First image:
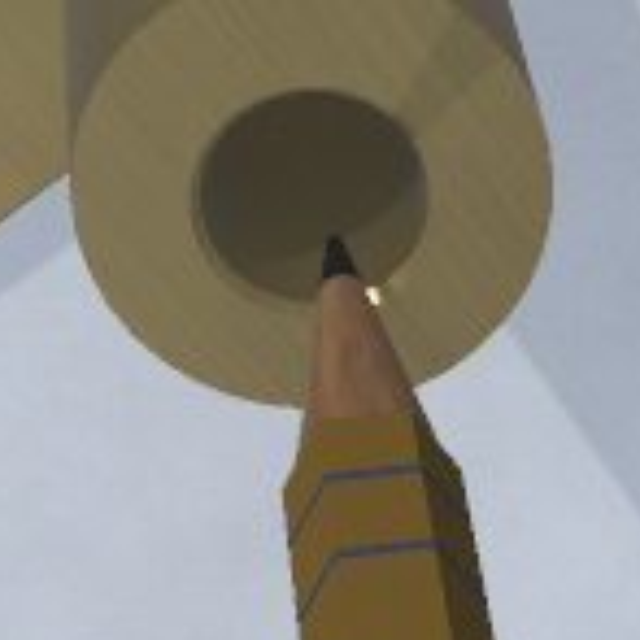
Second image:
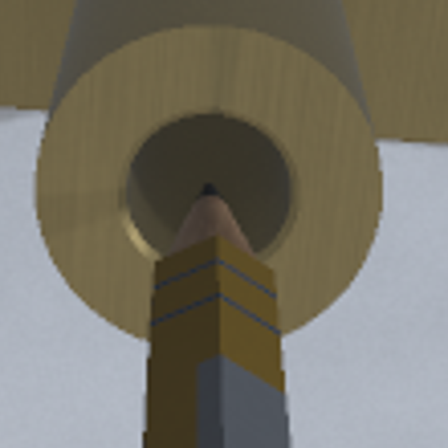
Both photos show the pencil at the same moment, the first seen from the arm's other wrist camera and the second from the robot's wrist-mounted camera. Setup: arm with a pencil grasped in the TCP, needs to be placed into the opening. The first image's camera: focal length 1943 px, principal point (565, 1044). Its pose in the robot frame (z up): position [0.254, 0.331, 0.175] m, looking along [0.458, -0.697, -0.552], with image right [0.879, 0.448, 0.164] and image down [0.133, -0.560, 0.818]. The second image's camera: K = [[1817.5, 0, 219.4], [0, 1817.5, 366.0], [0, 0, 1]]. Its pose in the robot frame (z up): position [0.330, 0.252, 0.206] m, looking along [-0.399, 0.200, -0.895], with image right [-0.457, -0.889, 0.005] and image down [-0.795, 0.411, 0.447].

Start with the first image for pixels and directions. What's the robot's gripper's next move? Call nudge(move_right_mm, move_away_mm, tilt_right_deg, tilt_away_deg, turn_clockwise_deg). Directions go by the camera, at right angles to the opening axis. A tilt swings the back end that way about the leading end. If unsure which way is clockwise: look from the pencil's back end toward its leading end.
nudge(-0.6, -1.1, 0, 0, 0)
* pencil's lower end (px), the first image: (334, 242)
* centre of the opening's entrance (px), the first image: (317, 208)
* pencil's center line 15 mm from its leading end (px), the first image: (361, 415)
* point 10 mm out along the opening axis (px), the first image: (334, 318)
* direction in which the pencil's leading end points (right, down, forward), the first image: [-0.16, -0.82, 0.55]
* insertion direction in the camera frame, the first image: [-0.16, -0.82, 0.55]
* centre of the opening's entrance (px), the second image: (208, 195)
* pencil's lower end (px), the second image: (209, 188)
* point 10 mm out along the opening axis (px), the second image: (208, 246)
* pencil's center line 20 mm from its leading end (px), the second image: (211, 298)
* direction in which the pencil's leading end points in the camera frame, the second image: [-0.01, -0.45, 0.89]
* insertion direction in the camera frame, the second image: [-0.01, -0.45, 0.89]
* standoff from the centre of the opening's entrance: 2 mm
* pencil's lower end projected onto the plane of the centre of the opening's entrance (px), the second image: (209, 180)
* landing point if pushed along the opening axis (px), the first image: (331, 224)
